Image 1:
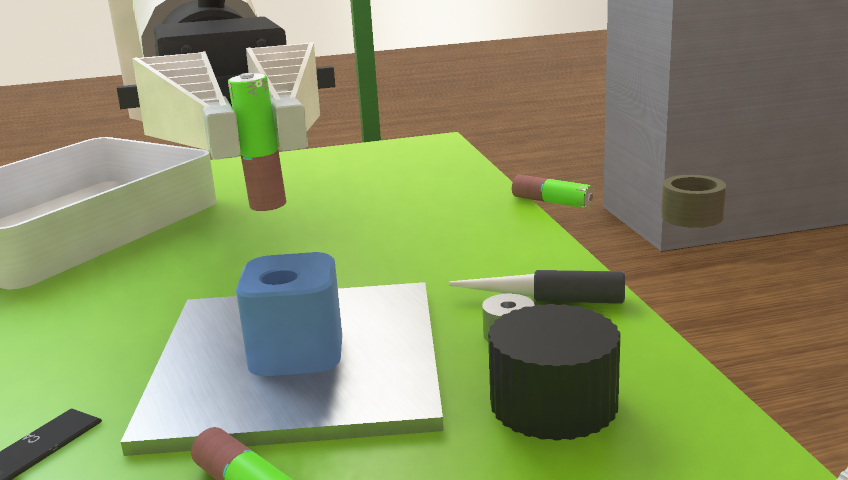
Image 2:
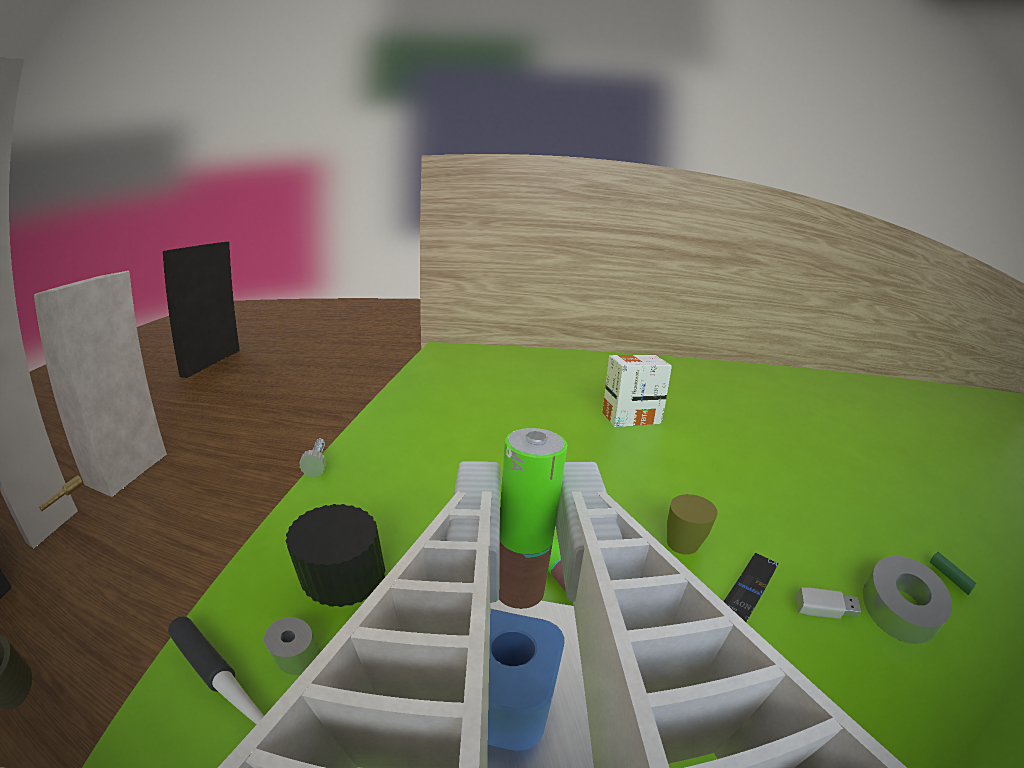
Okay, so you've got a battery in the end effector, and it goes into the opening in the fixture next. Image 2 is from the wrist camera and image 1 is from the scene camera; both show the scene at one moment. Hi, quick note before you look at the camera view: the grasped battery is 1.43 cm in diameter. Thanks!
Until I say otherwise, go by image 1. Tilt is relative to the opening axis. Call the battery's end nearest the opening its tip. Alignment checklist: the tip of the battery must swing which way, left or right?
left
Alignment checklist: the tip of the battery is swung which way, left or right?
right
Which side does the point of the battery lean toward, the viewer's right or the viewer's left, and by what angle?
The viewer's right, 2°
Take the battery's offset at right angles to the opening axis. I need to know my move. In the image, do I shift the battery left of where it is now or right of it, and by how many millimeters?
Right of it, 1 mm
